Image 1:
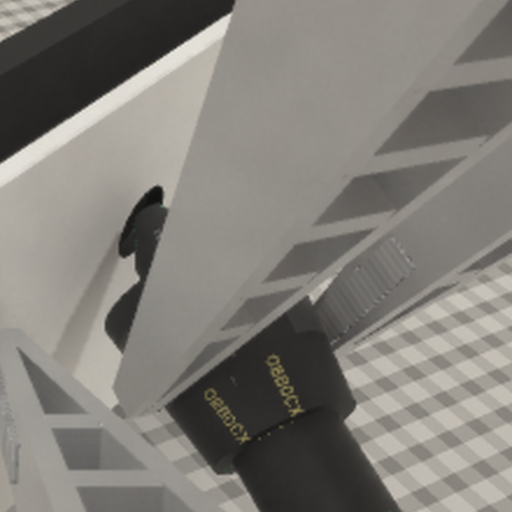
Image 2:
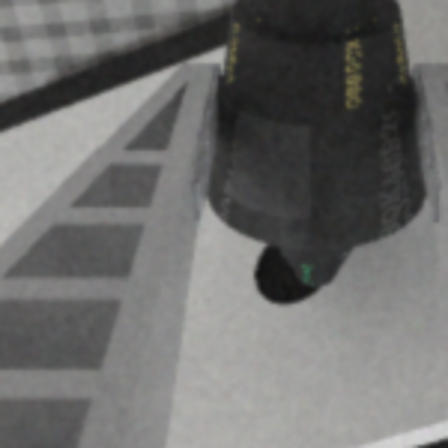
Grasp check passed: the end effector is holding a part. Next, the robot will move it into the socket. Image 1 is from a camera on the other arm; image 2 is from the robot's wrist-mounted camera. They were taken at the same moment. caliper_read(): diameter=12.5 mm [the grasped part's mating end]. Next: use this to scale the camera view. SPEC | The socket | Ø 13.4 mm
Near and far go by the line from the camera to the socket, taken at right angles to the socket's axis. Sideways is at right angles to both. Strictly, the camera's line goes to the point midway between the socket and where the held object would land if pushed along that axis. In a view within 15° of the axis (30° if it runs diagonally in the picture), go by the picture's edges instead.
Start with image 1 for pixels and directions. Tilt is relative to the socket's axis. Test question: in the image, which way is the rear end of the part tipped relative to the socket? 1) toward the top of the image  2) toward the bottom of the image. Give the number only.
2

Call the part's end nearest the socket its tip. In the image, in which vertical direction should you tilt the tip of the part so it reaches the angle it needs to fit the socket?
Down

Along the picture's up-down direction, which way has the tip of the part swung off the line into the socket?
Upward

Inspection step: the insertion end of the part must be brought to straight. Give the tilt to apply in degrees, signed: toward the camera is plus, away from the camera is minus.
9.1°

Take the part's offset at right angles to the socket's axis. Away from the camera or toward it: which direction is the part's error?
Toward the camera.

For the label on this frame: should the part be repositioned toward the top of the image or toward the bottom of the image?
Bottom

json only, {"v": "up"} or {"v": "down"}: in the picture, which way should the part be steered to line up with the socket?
{"v": "down"}

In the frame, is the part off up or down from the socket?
up
